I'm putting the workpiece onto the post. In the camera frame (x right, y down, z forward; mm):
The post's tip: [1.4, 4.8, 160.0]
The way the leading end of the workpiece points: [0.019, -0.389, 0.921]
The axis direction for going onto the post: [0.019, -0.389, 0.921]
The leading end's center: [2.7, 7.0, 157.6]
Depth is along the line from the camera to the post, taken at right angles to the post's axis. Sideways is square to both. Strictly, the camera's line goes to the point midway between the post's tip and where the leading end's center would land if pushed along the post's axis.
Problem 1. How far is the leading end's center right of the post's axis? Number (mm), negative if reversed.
+1.3
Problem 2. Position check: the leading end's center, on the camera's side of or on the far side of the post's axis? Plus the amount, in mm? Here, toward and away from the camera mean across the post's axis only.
Far side, 1.1 mm
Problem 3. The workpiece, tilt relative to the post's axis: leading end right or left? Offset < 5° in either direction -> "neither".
neither
